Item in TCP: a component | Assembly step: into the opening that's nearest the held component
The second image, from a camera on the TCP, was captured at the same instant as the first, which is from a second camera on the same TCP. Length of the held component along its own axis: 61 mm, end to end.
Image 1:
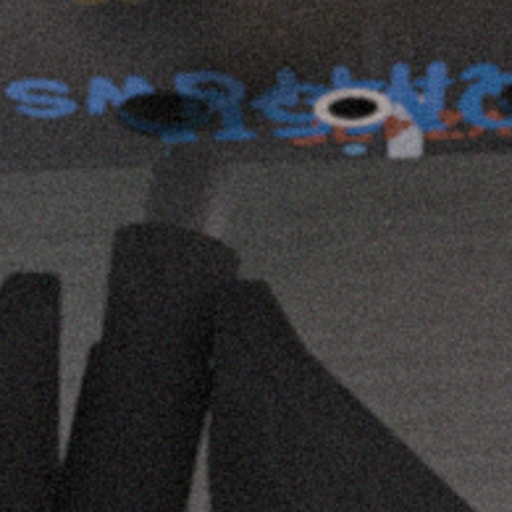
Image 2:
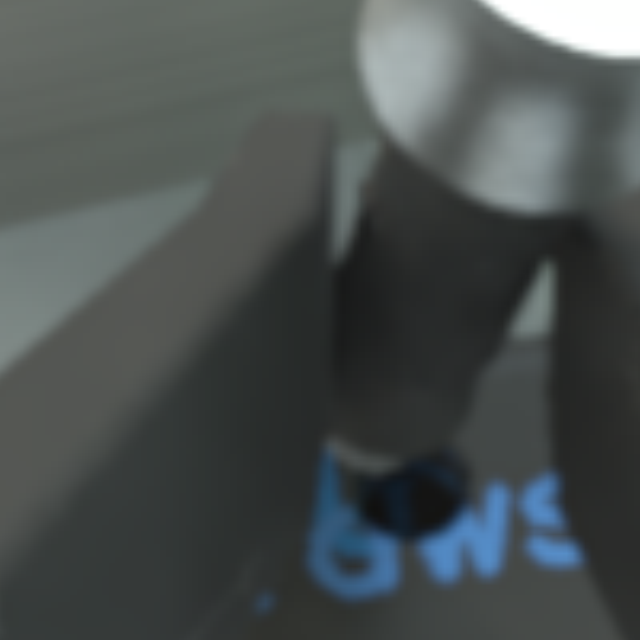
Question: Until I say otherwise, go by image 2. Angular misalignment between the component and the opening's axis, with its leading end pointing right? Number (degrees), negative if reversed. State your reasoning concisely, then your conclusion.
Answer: Leading end at [367, 427]
50 mm back along its center line: [542, 31]
If it were straight, that would be at [344, 6]
The difference has a component of 197.5 px right
At about 21.12 px/mm, that's 197.5 / 21.12 = 9.4 mm
Its rear end leans asin(9.4 / 50) = 11° that way, so its leading end points left
Final answer: -11

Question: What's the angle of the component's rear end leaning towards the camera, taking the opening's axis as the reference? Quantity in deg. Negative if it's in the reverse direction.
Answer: +1

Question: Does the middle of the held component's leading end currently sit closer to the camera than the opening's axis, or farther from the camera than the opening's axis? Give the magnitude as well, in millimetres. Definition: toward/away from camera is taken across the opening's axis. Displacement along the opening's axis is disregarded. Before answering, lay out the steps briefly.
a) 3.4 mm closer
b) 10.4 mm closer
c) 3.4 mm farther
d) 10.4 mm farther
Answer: Image 2: leading end at [367, 427], opening at [410, 487]
Image 1: leading end at [197, 165], opening at [164, 116]
Let g be the gap along the axis, d the offset away from image 2's camera, and s the offset to the right in image 2
s ≈ -2.9 mm
In image 2 it looks 4.2 mm out along the axis: 0.37 g + 0.93 d + 0.03 s = 4.2
In image 1 it looks 4.3 mm out along the axis: 0.89 g + 0.46 d + 0.02 s = 4.3
Solving: g = 3.2 mm, d = 3.4 mm
Final answer: c
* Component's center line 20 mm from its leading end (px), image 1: [150, 370]
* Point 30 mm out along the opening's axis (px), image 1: [157, 443]
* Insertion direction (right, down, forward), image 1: [0.01, -0.96, 0.27]
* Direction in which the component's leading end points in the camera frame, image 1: [0.19, -0.94, 0.28]
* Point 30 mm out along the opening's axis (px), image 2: [409, 292]
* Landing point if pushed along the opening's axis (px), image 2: [368, 444]
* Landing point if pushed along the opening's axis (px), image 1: [197, 133]

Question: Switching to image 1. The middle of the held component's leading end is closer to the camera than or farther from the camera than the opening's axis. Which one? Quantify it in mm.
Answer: 3.2 mm farther
